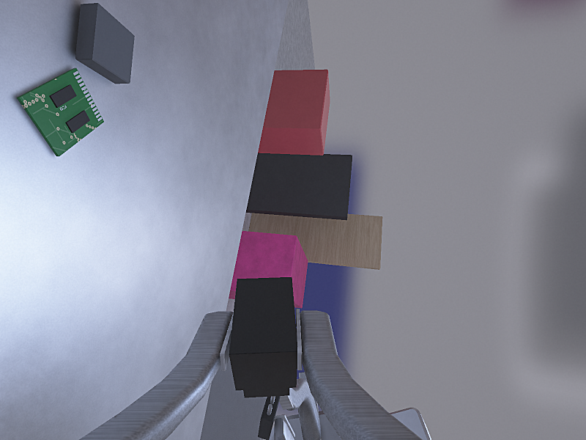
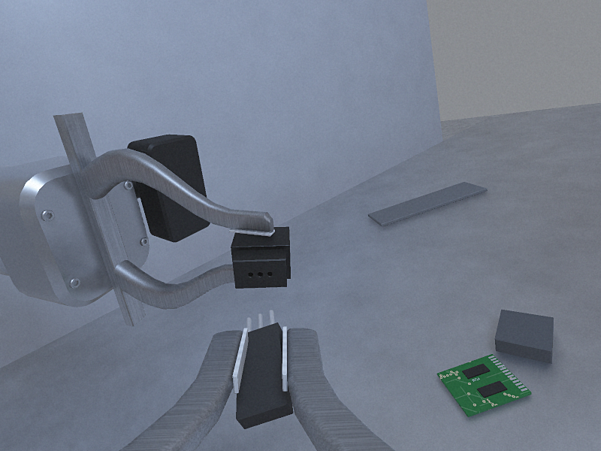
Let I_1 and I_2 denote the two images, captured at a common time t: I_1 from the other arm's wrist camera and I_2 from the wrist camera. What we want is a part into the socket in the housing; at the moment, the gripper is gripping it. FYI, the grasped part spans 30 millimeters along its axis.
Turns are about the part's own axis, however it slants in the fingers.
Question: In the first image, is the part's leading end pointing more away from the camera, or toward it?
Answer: toward
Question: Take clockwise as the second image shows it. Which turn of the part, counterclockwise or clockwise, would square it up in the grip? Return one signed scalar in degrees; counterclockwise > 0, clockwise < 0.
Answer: -17
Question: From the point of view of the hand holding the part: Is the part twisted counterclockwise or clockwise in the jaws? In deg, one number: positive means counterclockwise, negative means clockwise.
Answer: 17
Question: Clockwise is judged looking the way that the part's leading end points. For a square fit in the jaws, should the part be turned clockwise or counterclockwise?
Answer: clockwise
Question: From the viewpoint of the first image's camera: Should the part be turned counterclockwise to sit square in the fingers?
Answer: yes
